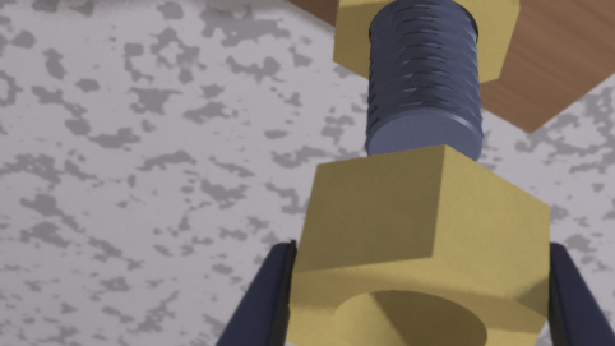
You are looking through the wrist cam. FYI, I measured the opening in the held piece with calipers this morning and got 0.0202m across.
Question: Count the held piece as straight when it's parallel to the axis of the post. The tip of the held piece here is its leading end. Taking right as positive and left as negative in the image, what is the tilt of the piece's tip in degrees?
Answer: 6°

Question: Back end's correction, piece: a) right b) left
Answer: a

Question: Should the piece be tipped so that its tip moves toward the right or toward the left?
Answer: Its tip should move toward the left.

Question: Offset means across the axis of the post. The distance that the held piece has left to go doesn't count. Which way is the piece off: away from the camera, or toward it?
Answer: toward

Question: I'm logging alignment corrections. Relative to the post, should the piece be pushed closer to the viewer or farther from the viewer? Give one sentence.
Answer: It should be pushed farther from the viewer.

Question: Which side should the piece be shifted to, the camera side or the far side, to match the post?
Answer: The far side, 9.7 mm.
